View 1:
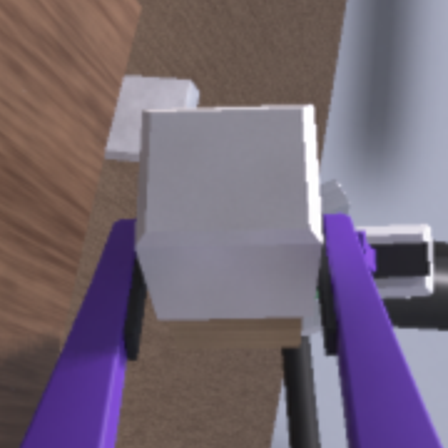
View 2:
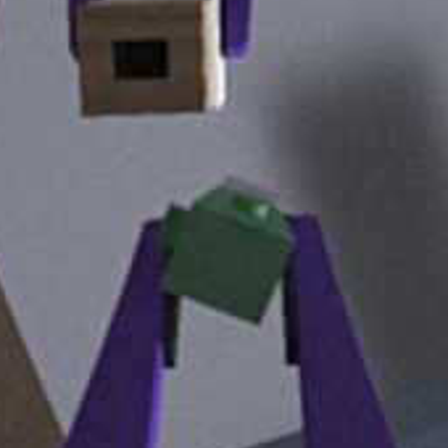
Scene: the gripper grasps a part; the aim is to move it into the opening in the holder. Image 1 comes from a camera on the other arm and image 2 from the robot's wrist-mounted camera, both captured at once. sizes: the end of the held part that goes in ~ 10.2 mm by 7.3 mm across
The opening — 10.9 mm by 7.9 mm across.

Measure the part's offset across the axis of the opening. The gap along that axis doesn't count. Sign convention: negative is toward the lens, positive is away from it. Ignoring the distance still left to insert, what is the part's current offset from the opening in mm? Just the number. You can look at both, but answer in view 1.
28.2

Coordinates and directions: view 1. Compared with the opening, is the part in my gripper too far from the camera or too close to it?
It's too far from the camera.

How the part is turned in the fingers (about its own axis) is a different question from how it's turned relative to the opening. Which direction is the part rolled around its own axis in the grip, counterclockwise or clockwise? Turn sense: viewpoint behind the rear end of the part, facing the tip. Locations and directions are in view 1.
Clockwise

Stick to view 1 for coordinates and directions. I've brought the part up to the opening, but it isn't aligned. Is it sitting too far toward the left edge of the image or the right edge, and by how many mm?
The right edge, 17.7 mm

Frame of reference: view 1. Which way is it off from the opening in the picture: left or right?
Right

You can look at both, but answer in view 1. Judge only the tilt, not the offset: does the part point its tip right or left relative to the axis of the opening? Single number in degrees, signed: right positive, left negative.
+2.5

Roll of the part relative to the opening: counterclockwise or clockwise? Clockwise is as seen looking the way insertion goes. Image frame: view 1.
Clockwise
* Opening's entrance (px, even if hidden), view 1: (237, 298)
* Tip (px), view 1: (323, 198)
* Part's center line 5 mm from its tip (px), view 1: (321, 208)
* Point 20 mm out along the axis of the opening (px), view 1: (240, 332)
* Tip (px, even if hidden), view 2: (245, 200)
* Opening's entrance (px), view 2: (140, 59)
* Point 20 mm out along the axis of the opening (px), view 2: (125, 64)
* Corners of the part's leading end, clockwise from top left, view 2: (228, 174), (276, 193), (262, 226), (215, 208)
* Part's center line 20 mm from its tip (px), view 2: (238, 224)
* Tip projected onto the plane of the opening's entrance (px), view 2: (246, 193)
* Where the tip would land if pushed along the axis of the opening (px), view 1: (325, 183)

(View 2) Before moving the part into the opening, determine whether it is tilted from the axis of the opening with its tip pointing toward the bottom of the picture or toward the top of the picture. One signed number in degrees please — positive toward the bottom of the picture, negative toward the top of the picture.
-0.2
